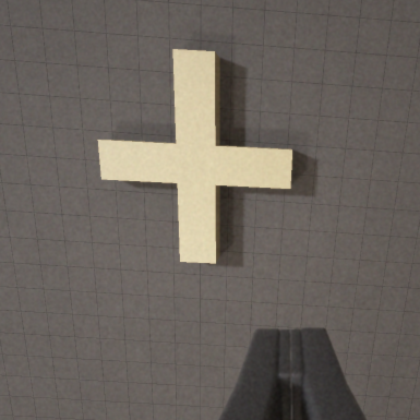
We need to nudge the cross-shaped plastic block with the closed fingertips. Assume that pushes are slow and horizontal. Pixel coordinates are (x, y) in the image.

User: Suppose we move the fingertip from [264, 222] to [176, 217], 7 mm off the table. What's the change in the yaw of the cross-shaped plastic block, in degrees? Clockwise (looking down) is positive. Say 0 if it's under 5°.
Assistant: 30
